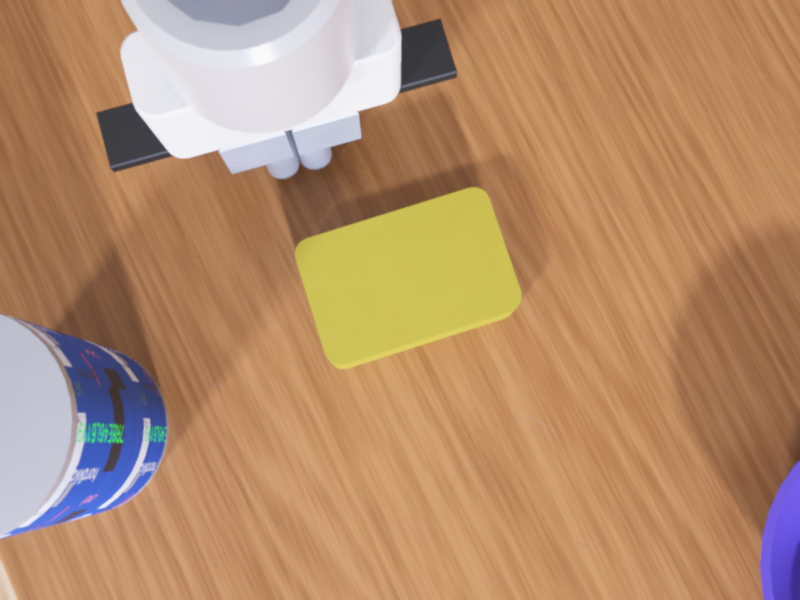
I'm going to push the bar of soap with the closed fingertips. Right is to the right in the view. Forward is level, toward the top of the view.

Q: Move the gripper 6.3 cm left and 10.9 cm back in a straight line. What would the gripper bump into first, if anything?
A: The can
